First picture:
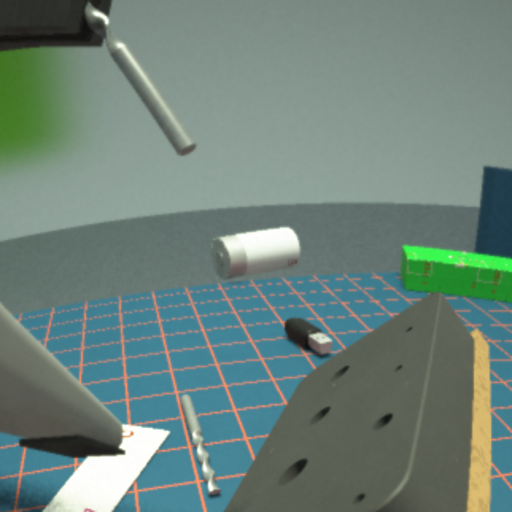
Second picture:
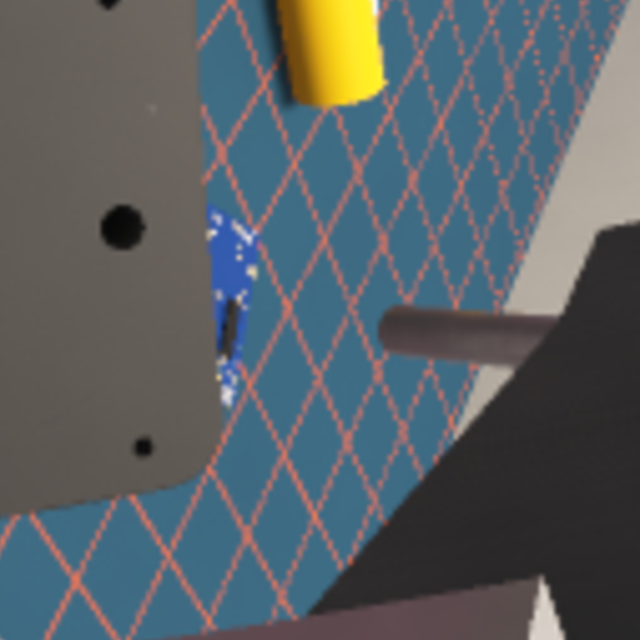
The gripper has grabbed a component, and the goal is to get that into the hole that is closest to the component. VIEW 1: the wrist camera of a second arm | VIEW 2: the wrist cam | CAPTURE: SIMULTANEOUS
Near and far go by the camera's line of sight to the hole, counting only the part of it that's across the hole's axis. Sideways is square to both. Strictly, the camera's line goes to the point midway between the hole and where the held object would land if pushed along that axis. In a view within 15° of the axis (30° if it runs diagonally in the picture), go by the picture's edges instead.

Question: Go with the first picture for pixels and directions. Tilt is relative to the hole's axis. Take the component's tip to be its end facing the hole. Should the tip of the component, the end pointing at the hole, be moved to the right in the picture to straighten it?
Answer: Yes
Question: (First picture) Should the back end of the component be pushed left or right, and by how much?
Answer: Left, 11.5°
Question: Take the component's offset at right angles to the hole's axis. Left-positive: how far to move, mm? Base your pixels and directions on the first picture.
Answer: 8 mm
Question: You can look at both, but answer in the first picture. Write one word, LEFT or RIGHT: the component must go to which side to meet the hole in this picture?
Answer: LEFT
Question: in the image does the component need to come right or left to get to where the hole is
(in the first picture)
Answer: left
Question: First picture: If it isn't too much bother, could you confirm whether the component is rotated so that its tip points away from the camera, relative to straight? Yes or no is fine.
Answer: No
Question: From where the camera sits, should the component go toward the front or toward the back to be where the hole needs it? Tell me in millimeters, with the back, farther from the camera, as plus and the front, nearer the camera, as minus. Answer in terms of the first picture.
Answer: +1 mm
